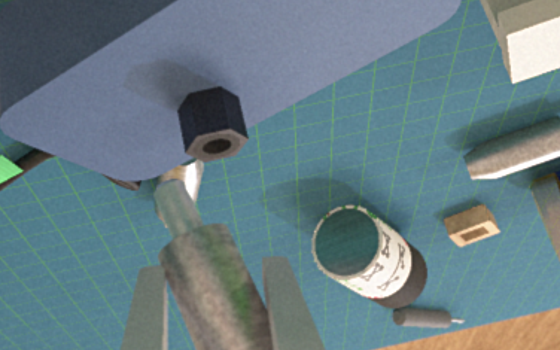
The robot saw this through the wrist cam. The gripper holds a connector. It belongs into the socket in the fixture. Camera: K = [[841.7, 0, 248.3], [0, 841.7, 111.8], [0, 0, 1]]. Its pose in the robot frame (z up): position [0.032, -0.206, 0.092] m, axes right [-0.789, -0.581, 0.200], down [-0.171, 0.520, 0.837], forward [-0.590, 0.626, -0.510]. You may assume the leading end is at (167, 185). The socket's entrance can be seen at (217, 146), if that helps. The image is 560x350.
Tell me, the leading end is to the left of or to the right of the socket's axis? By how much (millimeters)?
10.0 mm left
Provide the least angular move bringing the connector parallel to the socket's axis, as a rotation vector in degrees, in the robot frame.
[-6, 12, 0]
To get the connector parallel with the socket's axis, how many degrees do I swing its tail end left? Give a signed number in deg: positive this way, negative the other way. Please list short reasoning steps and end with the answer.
Leading end at (167, 185)
20 mm back along its center line: (215, 294)
If it were straight, that would be at (187, 301)
The difference has a component of 29.3 px right
At about 6.57 px/mm, that's 29.3 / 6.57 = 4.5 mm
Its tail end leans asin(4.5 / 20) = 13° that way, so its leading end points left
Answer: 13
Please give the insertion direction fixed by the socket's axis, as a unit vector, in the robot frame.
[0.00, 0.00, -1.00]
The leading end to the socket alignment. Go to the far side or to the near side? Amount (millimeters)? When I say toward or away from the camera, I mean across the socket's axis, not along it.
21.8 mm to the far side
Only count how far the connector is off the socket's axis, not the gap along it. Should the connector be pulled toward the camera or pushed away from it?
pushed
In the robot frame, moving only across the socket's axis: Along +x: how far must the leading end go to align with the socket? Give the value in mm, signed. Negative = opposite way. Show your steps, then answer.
Move right ≈ 10.0 mm, along [-0.78, -0.62, 0.00]
Move to the far side ≈ 21.8 mm, along [-0.62, 0.78, 0.00]
x: 10.0 × -0.78 + 21.8 × -0.62 = -21.3 mm
Answer: -21.3
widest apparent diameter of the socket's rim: 30 px
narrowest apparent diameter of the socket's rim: 14 px
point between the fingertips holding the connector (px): (214, 271)
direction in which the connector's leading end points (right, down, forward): [-0.41, -0.80, 0.43]
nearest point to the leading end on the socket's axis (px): (233, 225)
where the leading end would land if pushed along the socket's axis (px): (152, 97)
